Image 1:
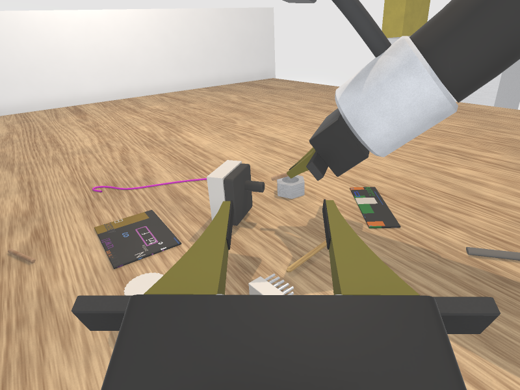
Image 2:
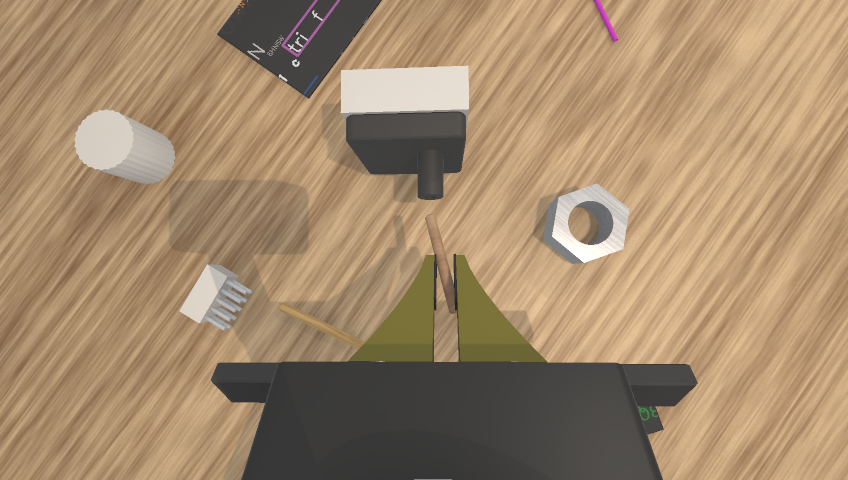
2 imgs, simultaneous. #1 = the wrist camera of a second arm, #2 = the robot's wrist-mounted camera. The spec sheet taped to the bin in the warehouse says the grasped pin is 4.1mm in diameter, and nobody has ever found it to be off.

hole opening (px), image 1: [263, 187]
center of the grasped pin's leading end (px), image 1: [271, 178]
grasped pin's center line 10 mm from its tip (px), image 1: [281, 176]
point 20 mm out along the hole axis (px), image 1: [282, 189]
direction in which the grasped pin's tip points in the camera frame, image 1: [-0.94, 0.26, 0.23]
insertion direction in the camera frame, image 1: [-0.94, -0.11, 0.32]
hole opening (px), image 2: [430, 197]
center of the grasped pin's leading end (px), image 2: [429, 215]
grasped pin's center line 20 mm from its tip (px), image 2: [442, 263]
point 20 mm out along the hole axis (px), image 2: [430, 245]
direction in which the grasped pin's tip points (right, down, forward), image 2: [-0.22, -0.90, 0.37]
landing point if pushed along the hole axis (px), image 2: [429, 192]
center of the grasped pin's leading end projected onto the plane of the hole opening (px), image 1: [262, 178]
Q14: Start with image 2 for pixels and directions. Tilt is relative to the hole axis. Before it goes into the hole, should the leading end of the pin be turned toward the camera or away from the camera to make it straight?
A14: toward
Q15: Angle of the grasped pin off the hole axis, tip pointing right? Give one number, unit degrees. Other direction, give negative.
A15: -12.8
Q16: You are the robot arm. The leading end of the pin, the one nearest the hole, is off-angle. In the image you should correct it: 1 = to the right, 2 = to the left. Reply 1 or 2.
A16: 1
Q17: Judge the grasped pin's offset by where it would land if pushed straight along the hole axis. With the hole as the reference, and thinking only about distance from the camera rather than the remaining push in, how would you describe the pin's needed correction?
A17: Further from the camera
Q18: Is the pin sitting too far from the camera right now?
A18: No
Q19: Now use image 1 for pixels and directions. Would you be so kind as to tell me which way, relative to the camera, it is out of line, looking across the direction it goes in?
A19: Toward the camera
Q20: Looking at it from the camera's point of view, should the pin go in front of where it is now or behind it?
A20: behind
